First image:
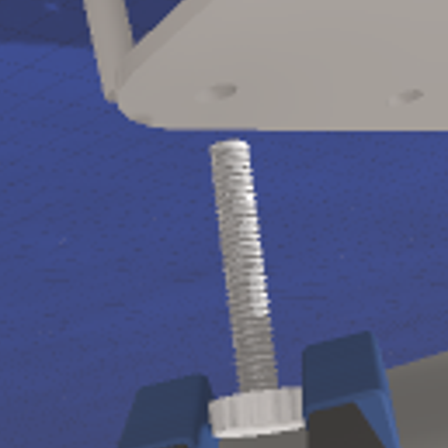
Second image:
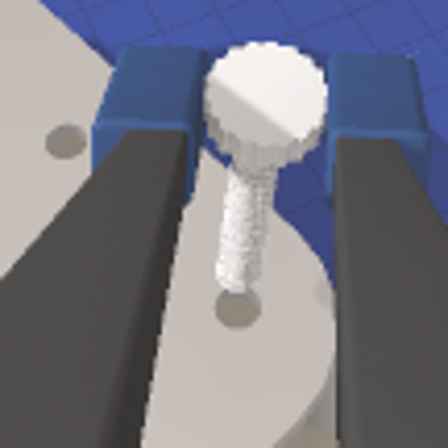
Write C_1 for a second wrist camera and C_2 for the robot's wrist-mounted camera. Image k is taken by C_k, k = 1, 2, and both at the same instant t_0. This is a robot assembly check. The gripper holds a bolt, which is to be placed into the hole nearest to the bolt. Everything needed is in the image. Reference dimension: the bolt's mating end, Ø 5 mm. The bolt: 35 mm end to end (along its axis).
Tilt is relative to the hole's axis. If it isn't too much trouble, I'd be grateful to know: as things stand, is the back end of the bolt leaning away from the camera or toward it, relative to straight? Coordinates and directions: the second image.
Toward
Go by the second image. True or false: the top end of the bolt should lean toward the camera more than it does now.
False
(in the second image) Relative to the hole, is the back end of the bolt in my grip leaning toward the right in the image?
Yes
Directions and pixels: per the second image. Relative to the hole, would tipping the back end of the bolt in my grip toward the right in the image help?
No
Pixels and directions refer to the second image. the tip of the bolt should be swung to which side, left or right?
right
